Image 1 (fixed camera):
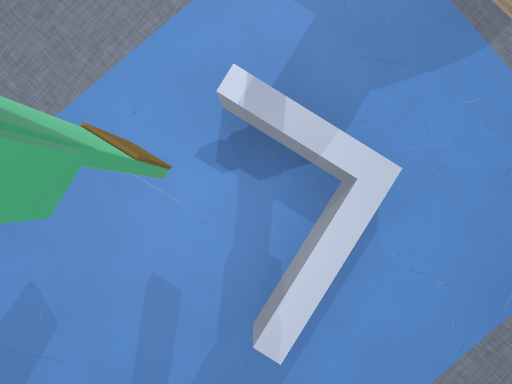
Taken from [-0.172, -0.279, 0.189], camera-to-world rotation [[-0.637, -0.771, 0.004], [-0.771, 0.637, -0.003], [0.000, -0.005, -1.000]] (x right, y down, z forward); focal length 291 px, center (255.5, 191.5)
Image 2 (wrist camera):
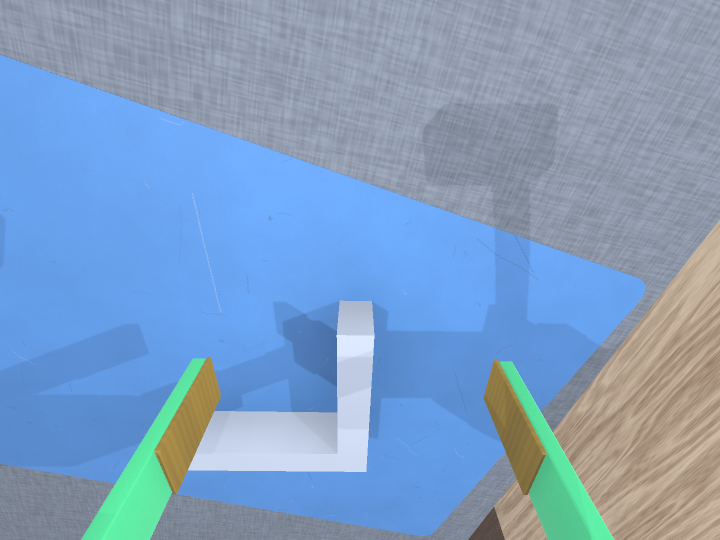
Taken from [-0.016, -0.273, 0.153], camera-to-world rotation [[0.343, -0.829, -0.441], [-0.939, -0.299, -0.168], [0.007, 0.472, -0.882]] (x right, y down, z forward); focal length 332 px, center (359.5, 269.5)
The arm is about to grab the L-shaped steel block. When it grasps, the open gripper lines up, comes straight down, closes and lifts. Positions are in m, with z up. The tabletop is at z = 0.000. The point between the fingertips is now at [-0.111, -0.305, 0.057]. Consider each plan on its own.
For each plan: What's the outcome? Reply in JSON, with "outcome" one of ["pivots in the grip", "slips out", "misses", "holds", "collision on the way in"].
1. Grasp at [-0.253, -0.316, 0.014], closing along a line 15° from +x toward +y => {"outcome": "holds"}
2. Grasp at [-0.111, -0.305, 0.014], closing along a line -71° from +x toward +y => {"outcome": "pivots in the grip"}
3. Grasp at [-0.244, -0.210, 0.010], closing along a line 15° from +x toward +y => {"outcome": "misses"}
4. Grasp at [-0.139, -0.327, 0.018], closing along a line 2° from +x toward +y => {"outcome": "collision on the way in"}
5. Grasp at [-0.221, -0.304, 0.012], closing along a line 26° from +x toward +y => {"outcome": "holds"}
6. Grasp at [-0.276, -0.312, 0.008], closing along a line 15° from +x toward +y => {"outcome": "collision on the way in"}
